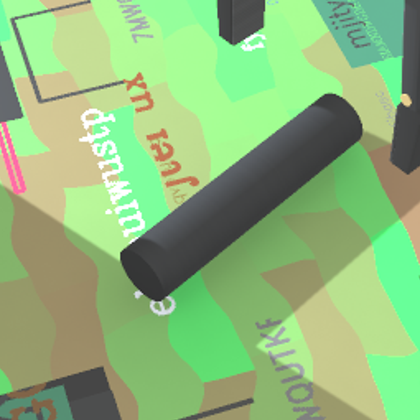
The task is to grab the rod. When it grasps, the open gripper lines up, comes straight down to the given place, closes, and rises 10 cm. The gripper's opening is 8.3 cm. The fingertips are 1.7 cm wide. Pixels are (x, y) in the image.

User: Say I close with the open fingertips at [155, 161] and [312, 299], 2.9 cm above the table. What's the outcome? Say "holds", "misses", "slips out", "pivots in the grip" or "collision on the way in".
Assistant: misses
